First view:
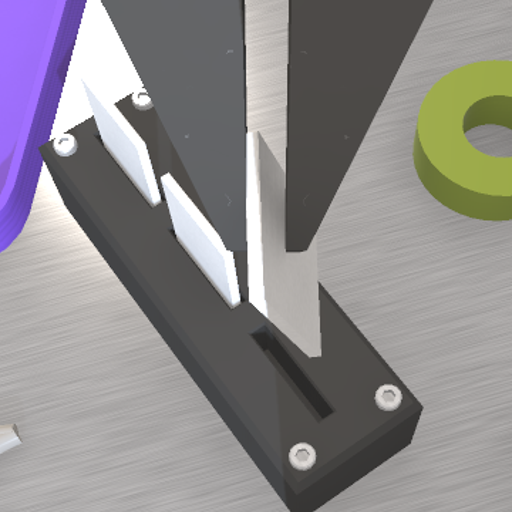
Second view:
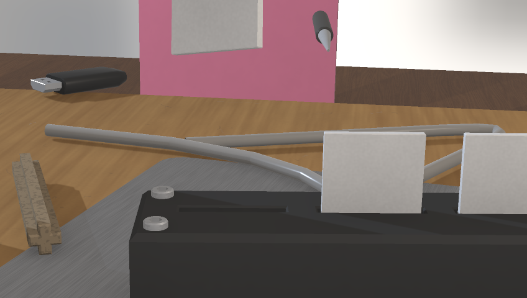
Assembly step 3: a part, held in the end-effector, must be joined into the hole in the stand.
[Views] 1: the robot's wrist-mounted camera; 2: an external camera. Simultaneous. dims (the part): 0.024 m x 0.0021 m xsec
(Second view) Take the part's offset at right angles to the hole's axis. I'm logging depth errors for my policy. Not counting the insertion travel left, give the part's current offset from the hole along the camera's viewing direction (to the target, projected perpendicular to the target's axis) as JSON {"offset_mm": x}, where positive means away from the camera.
{"offset_mm": -2}
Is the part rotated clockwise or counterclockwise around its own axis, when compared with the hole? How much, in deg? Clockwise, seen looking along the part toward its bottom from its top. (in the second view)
Clockwise, 35°
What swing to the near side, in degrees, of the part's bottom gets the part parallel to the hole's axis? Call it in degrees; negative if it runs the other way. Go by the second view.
-18
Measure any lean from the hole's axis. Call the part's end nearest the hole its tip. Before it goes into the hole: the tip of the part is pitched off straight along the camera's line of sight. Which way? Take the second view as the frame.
Toward the lens
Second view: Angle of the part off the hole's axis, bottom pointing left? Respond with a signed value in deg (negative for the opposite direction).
0
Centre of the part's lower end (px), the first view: (312,289)
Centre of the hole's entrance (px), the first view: (291,371)
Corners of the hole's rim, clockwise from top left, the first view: (250,333), (264,323), (333,411), (319,420)
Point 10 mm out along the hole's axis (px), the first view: (290,351)
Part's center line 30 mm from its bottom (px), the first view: (257,220)
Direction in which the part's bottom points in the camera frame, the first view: [0.30, 0.13, 0.95]
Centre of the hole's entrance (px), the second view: (232,208)
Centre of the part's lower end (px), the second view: (215,51)
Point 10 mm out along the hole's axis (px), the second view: (233,168)
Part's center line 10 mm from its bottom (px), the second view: (216,7)
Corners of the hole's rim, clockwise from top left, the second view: (179,205), (285,206), (286,211), (178,210)
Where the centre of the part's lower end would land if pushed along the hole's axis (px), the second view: (214,211)
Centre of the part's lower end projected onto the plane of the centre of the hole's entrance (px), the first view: (312,379)
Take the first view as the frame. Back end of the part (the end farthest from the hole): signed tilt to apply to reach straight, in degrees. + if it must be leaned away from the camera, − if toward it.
10°
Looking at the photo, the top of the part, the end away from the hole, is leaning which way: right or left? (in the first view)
left
